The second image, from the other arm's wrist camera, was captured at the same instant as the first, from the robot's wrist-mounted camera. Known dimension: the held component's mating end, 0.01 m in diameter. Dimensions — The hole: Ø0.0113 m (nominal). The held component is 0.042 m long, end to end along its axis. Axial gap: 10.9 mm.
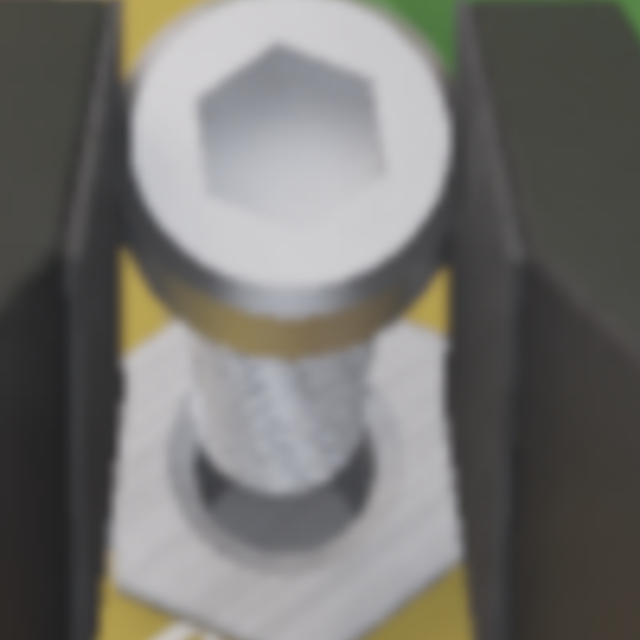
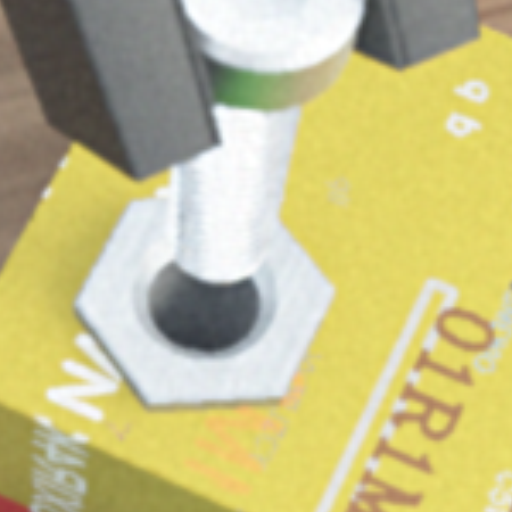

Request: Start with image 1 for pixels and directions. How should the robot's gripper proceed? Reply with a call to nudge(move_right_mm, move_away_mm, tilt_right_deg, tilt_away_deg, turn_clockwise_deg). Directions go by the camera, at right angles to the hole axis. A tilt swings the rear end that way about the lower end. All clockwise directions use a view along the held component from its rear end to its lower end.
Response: nudge(0.4, 0.2, 0, 0, 0)
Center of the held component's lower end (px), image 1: [279, 410]
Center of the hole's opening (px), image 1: [285, 457]
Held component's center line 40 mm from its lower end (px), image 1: [289, 154]
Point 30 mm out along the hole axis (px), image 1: [292, 301]
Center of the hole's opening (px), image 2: [205, 294]
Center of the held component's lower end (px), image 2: [217, 237]
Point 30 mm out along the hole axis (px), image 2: [233, 136]
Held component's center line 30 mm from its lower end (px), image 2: [249, 62]
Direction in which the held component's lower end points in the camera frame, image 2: [-0.03, 0.41, 0.91]
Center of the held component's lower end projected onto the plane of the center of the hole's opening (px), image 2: [208, 290]
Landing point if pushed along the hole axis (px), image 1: [277, 460]
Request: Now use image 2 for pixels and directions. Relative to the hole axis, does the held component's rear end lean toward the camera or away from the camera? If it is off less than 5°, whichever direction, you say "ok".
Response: ok
